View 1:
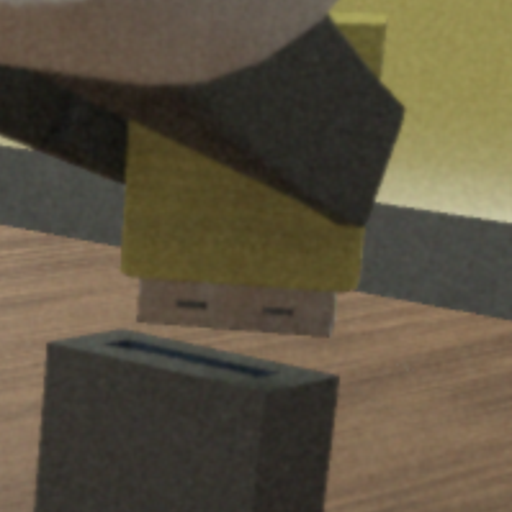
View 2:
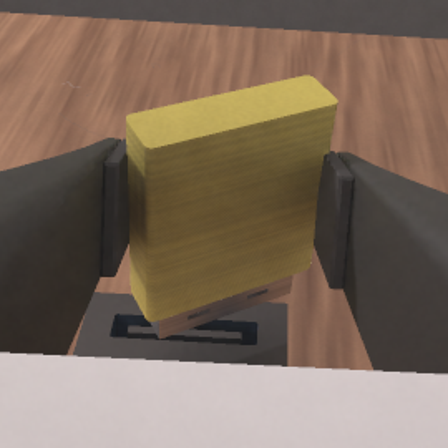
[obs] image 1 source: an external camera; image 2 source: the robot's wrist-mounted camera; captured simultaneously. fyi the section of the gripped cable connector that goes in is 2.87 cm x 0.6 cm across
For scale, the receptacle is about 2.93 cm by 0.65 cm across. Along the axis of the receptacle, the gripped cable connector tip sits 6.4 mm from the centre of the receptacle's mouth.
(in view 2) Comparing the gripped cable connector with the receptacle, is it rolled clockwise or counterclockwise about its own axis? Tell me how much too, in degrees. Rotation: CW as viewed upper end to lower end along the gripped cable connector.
31° counterclockwise
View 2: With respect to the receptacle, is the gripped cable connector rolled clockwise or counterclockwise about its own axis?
Counterclockwise
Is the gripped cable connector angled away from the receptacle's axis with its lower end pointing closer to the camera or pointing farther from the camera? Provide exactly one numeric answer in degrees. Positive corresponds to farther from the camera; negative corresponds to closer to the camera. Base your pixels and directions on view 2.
5
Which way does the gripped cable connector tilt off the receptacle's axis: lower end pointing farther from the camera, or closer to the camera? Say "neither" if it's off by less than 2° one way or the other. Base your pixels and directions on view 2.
Farther
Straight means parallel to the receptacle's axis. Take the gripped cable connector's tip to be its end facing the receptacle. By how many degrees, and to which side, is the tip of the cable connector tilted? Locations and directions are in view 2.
2° to the left
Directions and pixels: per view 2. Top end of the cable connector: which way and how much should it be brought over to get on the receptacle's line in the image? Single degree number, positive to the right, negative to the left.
-2°
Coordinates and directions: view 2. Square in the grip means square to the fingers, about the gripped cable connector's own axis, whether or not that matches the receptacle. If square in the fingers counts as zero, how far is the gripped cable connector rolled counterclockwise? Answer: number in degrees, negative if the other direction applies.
28
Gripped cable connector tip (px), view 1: (234, 325)
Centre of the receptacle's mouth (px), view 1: (189, 358)
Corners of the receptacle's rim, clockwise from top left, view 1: (101, 344), (128, 339), (282, 373), (255, 378)
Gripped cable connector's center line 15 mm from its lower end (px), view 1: (243, 228)
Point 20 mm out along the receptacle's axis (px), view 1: (202, 229)
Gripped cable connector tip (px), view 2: (220, 305)
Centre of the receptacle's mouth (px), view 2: (184, 329)
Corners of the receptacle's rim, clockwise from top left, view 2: (115, 313), (257, 322), (256, 345), (109, 337)
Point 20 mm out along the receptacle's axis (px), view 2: (184, 252)
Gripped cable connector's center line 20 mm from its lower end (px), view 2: (226, 230)
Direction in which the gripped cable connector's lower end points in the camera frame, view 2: [-0.07, 0.79, 0.61]
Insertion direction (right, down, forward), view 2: [-0.04, 0.84, 0.54]
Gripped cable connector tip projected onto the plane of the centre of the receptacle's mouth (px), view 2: (220, 328)
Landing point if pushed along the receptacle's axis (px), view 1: (230, 366)
